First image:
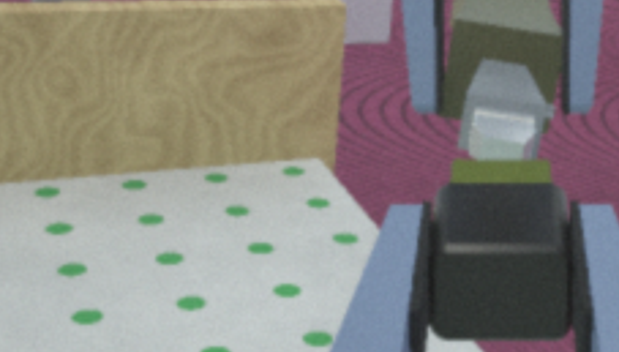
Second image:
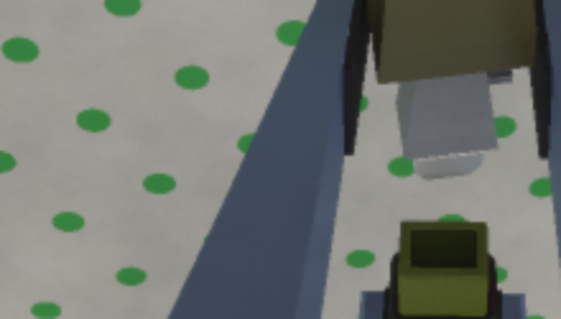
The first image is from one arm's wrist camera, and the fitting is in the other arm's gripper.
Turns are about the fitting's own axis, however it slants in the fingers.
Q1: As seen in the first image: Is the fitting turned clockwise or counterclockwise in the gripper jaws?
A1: clockwise
